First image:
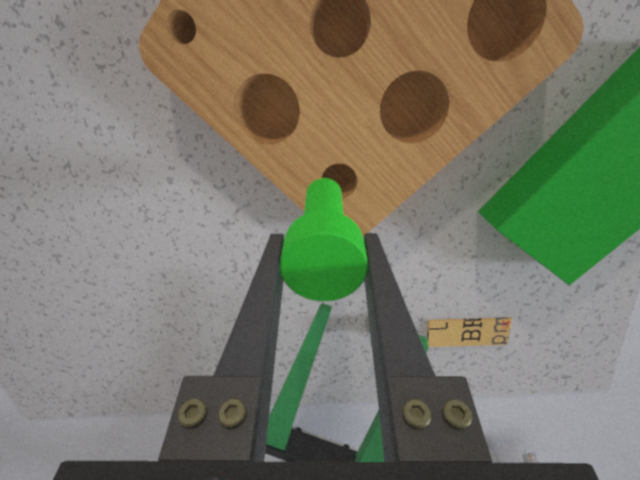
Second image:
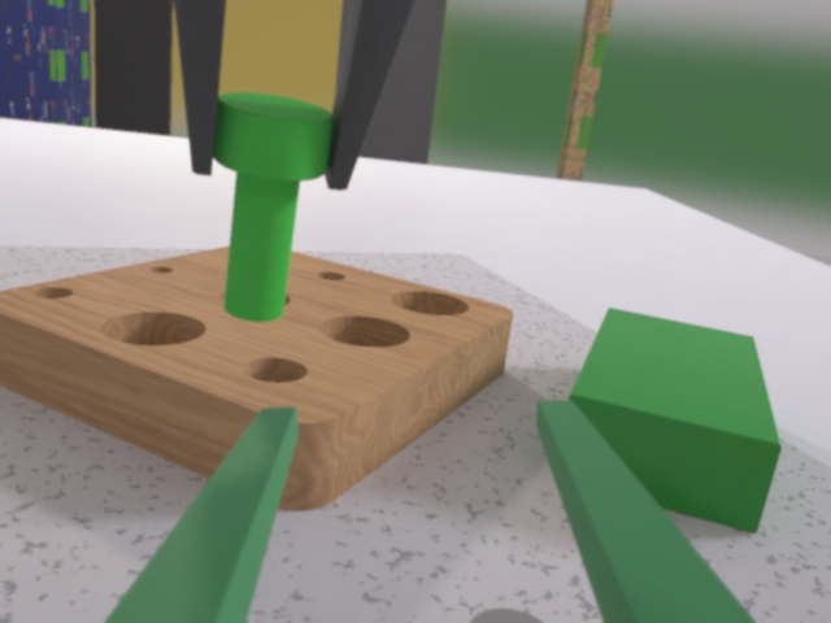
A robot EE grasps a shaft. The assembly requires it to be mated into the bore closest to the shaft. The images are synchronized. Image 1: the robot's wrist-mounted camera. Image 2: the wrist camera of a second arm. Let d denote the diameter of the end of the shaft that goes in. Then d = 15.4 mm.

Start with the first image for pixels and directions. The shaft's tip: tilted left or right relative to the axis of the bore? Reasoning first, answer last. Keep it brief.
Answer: Tip at (323, 194)
50 mm back along its center line: (323, 264)
If it were straight, that would be at (317, 245)
The difference has a component of 7.0 px right
At about 3.24 px/mm, that's 7.0 / 3.24 = 2.2 mm
Its tail end leans asin(2.2 / 50) = 3° that way, so its tip points left
Answer: left
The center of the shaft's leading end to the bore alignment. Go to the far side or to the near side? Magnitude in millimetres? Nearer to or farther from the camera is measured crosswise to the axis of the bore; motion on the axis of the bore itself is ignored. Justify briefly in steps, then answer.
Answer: The first image: tip at (323, 194), bore at (339, 181)
The second image: tip at (254, 308), bore at (275, 369)
Let g be the gap along the axis, d the offset away from the first image's camera, and s the offset to the right in the first image
s ≈ -6.6 mm
In the first image it looks 5.5 mm out along the axis: 0.27 g + 0.96 d + 0.07 s = 5.5
In the second image it looks 15.6 mm out along the axis: 0.92 g - 0.38 d + 0.03 s = 15.6
Solving: g = 17.7 mm, d = 1.2 mm
Answer: near side, 1.2 mm
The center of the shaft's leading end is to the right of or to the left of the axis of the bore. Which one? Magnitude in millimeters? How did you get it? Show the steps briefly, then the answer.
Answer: Tip at (323, 194), bore at (339, 181)
Gap along the axis ≈ 17.6 mm
Pushed straight in, it lands at (325, 183)
Its miss has a component of 13.9 px left
Scale that way ≈ 2.09 px/mm
Offset = 13.9 / 2.09 = 6.7 mm
Answer: left, 6.7 mm
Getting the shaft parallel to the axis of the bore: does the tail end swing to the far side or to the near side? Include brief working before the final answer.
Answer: If it were straight, the shaft would be seen about 18° from end-on
It's seen about 26° from end-on
Its tail end leans 26 - 18 = 8° to the far side, so its tip points to the near side
Answer: near side
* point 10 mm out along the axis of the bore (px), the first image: (339, 187)
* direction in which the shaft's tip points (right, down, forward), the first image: [0.01, -0.55, 0.84]
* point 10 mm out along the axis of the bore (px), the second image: (277, 335)
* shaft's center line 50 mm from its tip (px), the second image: (275, 117)
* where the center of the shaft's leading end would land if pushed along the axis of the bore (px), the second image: (250, 371)
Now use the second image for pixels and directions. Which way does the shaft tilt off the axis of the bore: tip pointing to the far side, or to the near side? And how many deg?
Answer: far side, 8 degrees
